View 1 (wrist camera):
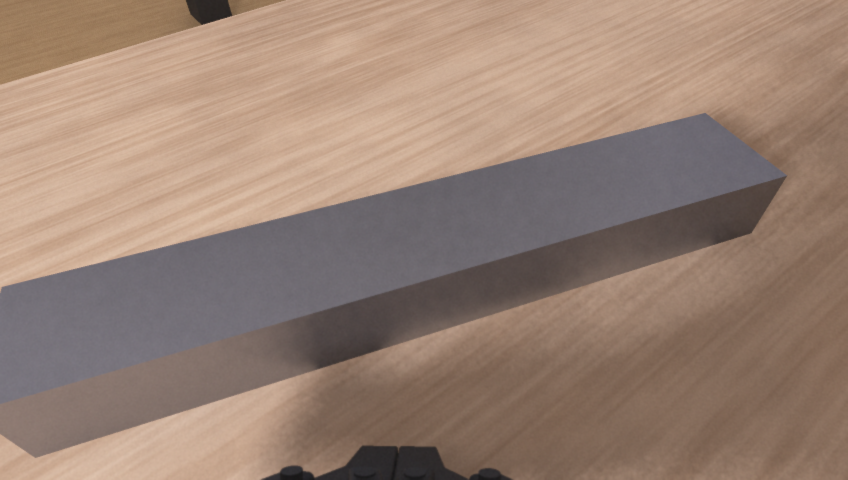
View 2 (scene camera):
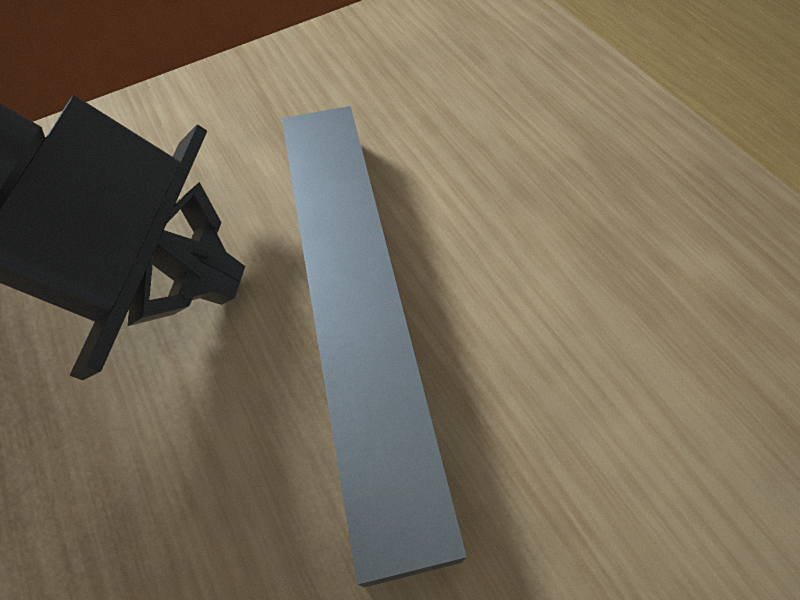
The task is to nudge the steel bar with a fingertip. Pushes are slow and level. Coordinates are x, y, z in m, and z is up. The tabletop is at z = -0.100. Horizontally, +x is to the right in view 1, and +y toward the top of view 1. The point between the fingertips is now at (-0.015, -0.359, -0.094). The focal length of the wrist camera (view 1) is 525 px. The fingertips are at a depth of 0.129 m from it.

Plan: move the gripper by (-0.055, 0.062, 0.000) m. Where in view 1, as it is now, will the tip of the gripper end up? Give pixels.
(237, 280)

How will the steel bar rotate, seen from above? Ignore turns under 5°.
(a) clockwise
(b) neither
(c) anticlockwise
a
